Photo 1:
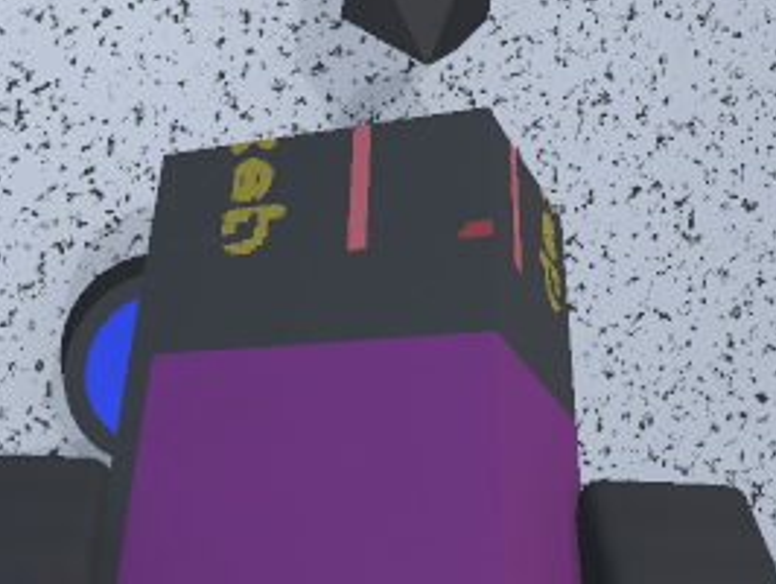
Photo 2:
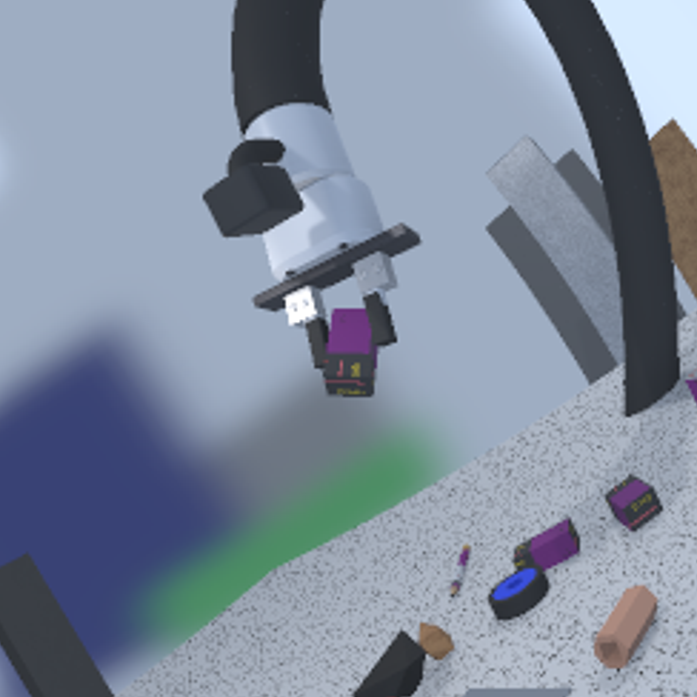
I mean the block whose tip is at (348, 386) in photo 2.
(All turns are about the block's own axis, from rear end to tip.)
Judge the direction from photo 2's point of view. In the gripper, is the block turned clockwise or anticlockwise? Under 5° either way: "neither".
clockwise
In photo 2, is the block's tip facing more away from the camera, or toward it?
toward
